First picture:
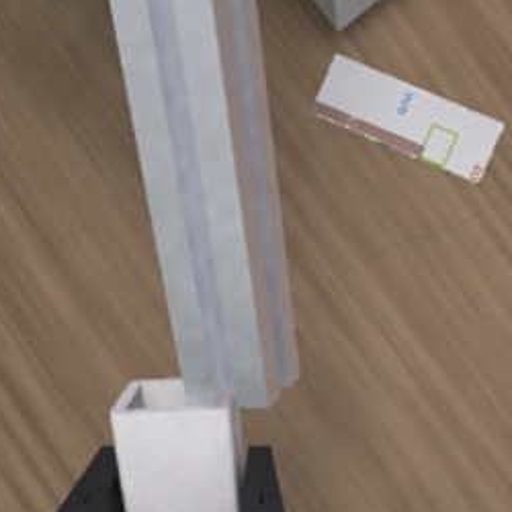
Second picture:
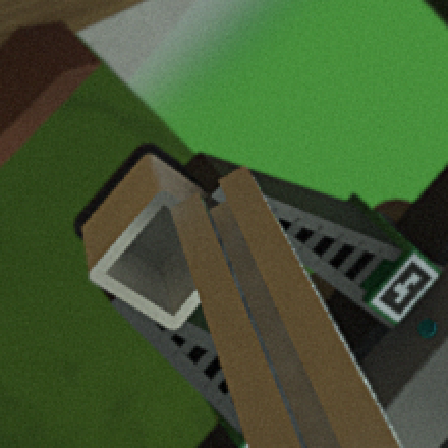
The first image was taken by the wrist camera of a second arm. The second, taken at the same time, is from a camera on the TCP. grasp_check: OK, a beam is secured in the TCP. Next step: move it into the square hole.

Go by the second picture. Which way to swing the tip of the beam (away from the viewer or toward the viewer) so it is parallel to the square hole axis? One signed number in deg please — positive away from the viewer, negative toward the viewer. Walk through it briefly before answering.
Tip at [227, 218]
50 mm back along its center line: [301, 384]
If it were straight, that would be at [302, 358]
The difference has a component of 23.3 px away from the viewer
At about 6.43 px/mm, that's 23.3 / 6.43 = 3.6 mm
Its rear end leans asin(3.6 / 50) = 4° that way, so its tip points toward the viewer
Answer: 4
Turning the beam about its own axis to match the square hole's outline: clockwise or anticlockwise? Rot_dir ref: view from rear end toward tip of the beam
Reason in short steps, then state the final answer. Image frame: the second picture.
Across its tip, its midline runs from [189, 240] to [264, 196]
Matched to the square hole, that would run from [199, 249] to [255, 186]
So it's rolled about 21° clockwise
Answer: Anticlockwise
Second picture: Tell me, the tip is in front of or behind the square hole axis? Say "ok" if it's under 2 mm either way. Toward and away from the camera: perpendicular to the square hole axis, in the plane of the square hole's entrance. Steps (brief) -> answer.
The second picture: tip at [227, 218], square hole at [168, 261]
The first picture: tip at [245, 390], square hole at [177, 393]
Let g be the gap along the axis, d the offset away from the second picture's camera, and s the offset to the right in the second picture
s ≈ 12.2 mm
In the second picture it looks -3.5 mm out along the axis: 0.43 g + 0.9 d - 0.07 s = -3.5
In the first picture it looks -0.6 mm out along the axis: 0.96 g - 0.23 d - 0.18 s = -0.6
Solving: g = 0.9 mm, d = -3.4 mm
Answer: In front
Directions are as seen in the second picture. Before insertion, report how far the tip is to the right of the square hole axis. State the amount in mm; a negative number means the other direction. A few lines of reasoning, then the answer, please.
Tip at [227, 218], square hole at [168, 261]
Gap along the axis ≈ 0.9 mm
Pushed straight in, it lands at [226, 216]
Its miss has a component of 70.9 px to the right
Scale that way ≈ 5.81 px/mm
Offset = 70.9 / 5.81 = 12.2 mm
Answer: 12.2
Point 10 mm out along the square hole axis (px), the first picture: [170, 338]
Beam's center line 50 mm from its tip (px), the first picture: [196, 69]
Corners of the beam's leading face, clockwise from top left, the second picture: [169, 208], [245, 164], [281, 227], [209, 270]
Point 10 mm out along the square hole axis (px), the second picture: [177, 285]
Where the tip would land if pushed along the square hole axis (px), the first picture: [245, 395]
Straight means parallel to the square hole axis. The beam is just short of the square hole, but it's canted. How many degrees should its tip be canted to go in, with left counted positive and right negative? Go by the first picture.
+4°
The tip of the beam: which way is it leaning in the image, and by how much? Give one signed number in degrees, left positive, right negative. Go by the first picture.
-4°
